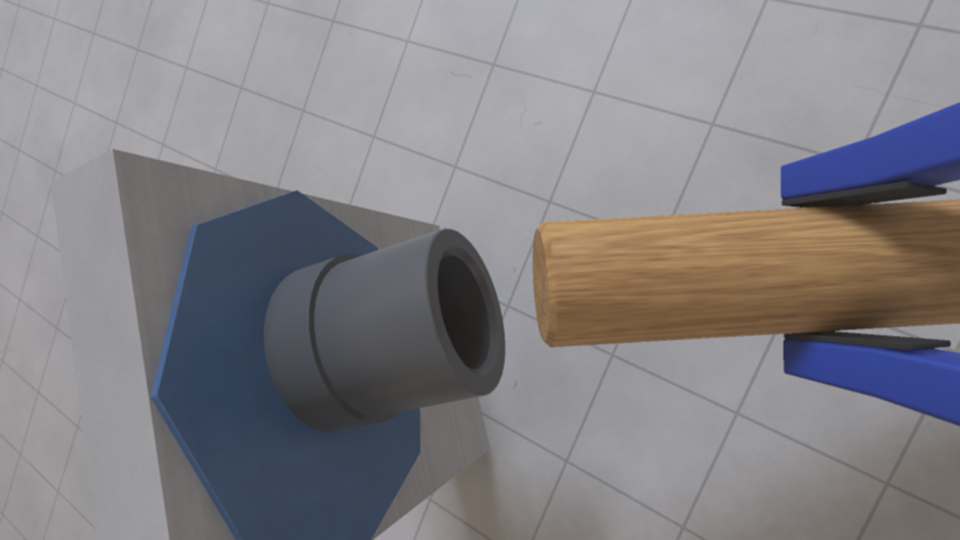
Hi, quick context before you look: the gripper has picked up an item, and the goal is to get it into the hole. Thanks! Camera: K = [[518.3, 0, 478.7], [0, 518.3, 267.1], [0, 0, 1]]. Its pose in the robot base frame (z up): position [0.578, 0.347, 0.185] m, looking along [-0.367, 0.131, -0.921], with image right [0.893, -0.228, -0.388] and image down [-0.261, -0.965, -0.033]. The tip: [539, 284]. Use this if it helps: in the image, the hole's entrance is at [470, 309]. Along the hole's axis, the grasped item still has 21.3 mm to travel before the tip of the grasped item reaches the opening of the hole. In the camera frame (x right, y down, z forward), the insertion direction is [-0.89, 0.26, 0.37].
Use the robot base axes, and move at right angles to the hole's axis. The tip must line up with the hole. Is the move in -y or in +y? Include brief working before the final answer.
Move down in the image ≈ 1.6 mm, along [0.00, -1.00, -0.07]
Move away from the camera ≈ 4.1 mm, along [0.00, 0.07, -1.00]
y: 1.6 × -1.0 + 4.1 × 0.07 = -1.3 mm
=> -y

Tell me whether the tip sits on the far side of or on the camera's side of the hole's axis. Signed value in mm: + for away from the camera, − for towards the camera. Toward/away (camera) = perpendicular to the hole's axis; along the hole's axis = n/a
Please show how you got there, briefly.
Tip at [539, 284], hole at [470, 309]
Gap along the axis ≈ 21.3 mm
Pushed straight in, it lands at [463, 305]
Its miss has a component of 6.3 px towards the camera
Scale that way ≈ 1.54 px/mm
Offset = 6.3 / 1.54 = 4.1 mm
=> -4.1

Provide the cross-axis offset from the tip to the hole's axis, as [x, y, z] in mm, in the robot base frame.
[0.0, -1.3, -4.2]

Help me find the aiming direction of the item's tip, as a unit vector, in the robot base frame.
[-0.90, 0.17, 0.40]

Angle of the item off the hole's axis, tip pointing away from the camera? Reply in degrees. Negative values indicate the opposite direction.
-23

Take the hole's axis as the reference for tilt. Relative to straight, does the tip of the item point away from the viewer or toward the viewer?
toward

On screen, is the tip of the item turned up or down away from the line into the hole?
up

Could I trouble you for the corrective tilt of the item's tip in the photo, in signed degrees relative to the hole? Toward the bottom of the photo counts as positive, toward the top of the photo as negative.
+11°
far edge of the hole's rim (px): [491, 303]
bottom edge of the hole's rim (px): [485, 366]
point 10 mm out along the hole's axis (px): [504, 300]
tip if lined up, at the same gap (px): [545, 289]
